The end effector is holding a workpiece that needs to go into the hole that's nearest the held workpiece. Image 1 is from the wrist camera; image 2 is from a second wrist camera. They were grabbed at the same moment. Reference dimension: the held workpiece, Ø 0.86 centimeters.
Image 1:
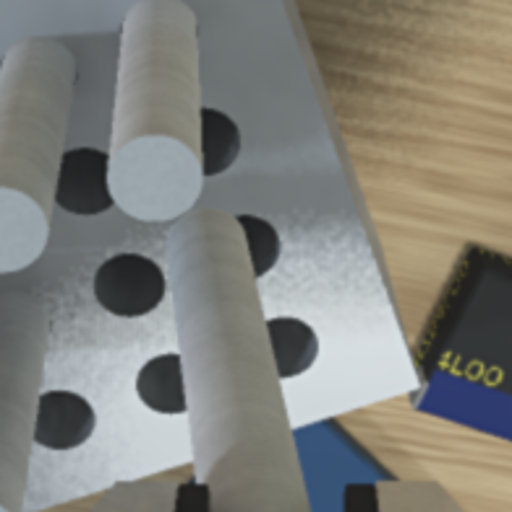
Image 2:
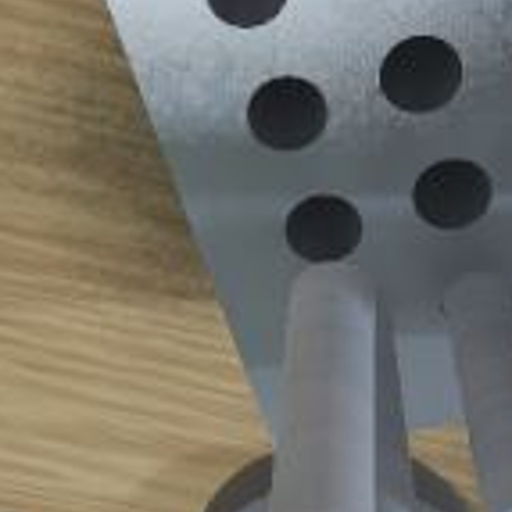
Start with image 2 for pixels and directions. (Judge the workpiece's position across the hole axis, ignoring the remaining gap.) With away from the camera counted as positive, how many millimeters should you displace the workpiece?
3.2 mm
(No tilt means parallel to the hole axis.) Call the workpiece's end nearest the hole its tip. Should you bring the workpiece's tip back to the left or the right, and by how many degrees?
The left, 4°
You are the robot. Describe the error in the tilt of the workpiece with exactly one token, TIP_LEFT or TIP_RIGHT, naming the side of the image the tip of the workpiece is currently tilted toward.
TIP_RIGHT
